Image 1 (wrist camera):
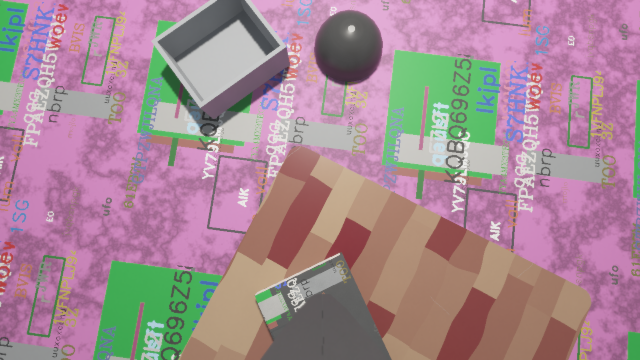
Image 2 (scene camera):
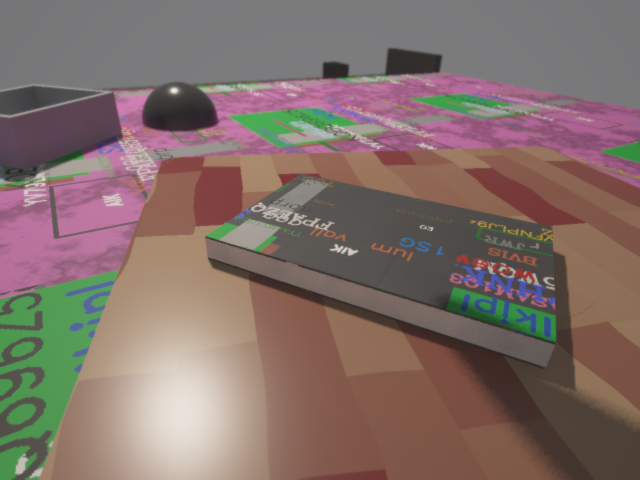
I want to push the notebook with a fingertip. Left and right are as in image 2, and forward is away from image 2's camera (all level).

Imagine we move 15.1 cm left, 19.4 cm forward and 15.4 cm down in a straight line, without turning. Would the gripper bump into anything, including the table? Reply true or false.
false
